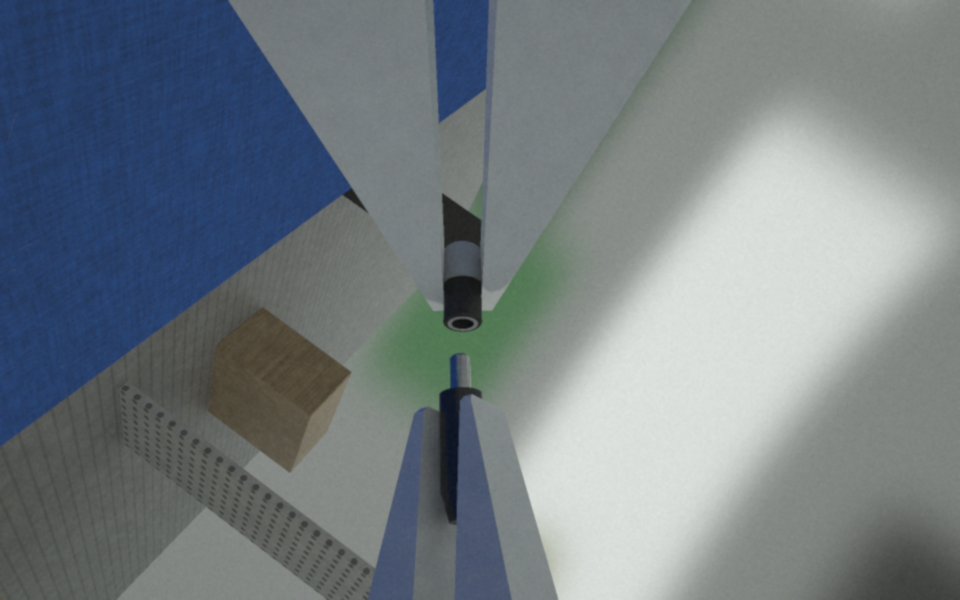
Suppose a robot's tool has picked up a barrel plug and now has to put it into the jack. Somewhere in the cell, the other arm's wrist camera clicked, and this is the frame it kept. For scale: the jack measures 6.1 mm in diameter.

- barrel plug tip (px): (459, 355)
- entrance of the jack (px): (462, 323)
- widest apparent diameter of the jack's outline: 23 px
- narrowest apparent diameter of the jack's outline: 11 px
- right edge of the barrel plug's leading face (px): (466, 355)
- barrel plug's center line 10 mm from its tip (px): (460, 390)
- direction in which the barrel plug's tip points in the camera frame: [-0.04, -0.88, 0.47]
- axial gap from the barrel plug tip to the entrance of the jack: 7.5 mm
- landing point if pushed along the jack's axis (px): (459, 330)

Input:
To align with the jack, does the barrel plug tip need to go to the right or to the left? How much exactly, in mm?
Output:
right, 0.8 mm

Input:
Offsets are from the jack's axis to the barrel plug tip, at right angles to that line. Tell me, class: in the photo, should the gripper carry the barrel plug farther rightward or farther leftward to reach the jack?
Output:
It should carry it farther rightward.

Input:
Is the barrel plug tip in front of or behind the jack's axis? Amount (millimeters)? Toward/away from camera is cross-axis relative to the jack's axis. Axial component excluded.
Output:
behind, 4.2 mm
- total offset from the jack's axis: 4.3 mm
